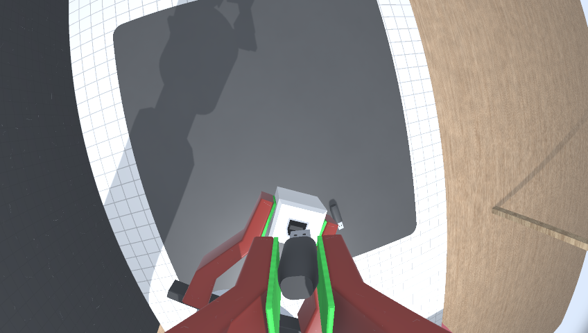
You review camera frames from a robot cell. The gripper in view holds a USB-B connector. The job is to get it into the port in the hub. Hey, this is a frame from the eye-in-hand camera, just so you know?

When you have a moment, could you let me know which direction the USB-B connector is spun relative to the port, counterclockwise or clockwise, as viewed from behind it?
Counterclockwise
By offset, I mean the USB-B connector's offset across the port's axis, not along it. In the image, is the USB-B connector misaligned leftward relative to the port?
No
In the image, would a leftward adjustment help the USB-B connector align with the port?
Yes
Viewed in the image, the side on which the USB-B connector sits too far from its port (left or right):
Right
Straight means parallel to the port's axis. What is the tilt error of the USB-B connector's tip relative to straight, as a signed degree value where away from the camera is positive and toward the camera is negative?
+4°
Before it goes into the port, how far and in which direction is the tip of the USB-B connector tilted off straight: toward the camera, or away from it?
4° away from the camera
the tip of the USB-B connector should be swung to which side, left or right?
left
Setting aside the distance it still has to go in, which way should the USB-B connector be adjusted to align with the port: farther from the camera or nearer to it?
Farther
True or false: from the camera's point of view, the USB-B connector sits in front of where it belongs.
True
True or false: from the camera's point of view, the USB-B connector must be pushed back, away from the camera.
True
